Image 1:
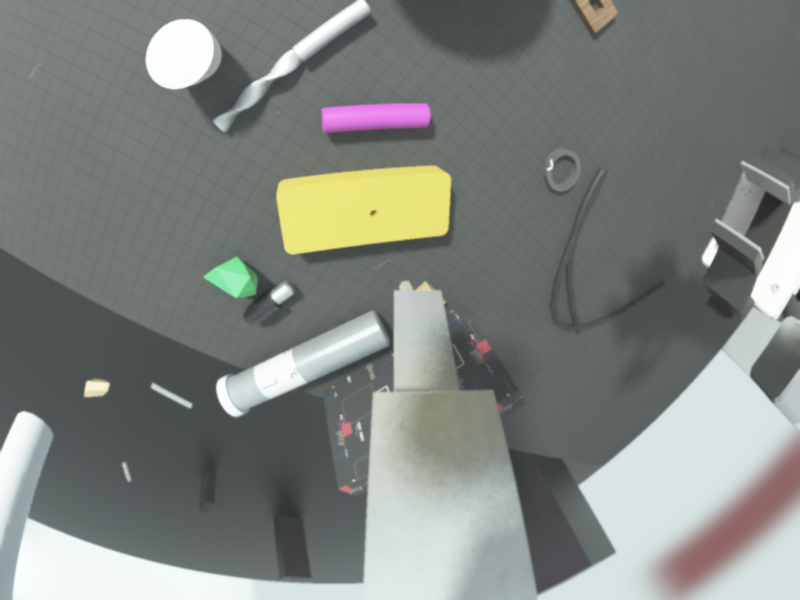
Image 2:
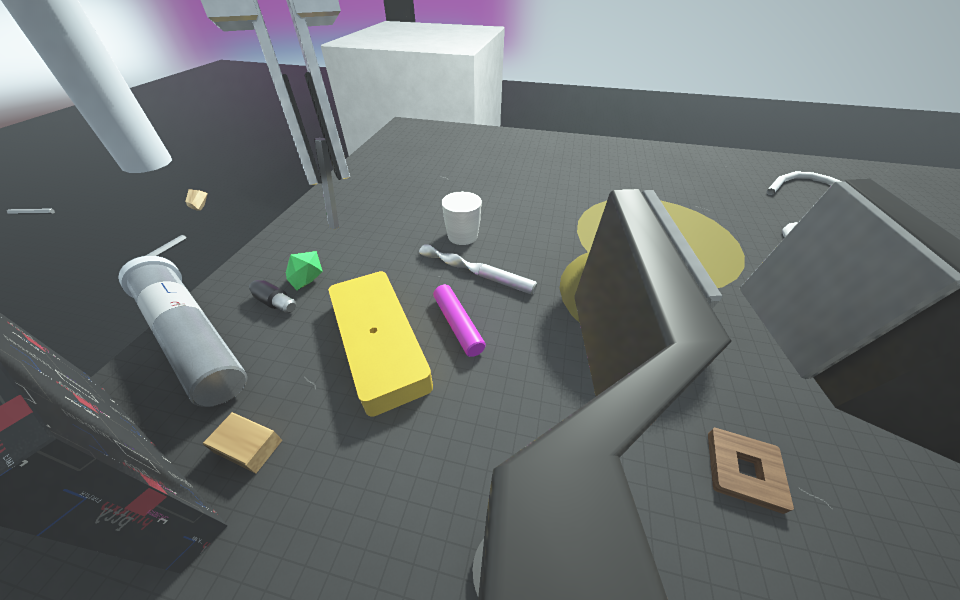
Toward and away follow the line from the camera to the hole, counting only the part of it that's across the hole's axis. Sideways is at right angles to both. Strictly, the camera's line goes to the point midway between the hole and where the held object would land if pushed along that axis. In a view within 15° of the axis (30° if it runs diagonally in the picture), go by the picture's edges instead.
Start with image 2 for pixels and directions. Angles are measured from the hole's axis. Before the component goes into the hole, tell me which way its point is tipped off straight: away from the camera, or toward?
Toward
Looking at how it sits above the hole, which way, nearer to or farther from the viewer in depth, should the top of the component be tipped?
Toward the viewer
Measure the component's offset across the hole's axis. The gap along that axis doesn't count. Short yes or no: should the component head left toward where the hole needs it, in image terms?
No
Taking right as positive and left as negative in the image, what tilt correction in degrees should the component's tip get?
9°
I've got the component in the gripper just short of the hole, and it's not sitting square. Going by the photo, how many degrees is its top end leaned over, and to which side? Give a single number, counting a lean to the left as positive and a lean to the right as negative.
-9°
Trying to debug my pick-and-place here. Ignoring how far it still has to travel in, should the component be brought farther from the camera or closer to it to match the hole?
Closer
